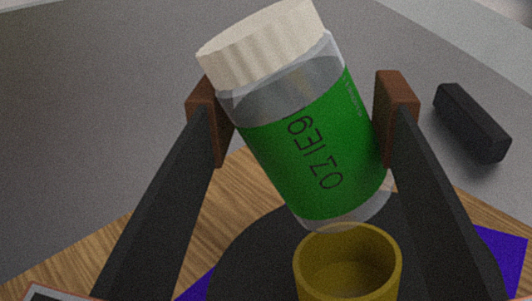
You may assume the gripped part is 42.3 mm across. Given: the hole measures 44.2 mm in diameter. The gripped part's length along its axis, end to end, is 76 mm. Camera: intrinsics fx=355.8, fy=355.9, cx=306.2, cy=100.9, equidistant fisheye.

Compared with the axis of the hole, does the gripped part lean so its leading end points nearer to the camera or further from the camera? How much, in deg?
further, 2°

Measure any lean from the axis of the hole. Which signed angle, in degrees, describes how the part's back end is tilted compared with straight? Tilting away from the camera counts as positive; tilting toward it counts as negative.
-2°

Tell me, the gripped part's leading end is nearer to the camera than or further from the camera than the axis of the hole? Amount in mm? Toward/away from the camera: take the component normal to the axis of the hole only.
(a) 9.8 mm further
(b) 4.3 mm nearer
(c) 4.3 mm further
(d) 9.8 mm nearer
c

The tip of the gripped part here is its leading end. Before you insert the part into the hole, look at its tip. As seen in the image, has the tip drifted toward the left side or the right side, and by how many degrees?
The right side, 21 degrees
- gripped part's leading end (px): (345, 195)
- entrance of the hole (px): (347, 258)
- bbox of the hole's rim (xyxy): [298, 224, 396, 298]
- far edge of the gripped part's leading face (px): (343, 166)
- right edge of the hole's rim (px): (395, 255)
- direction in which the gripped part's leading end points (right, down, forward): [0.43, 0.81, 0.39]
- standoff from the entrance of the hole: 35.1 mm
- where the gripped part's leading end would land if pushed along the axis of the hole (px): (346, 251)
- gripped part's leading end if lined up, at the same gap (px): (345, 202)
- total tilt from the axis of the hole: 21°
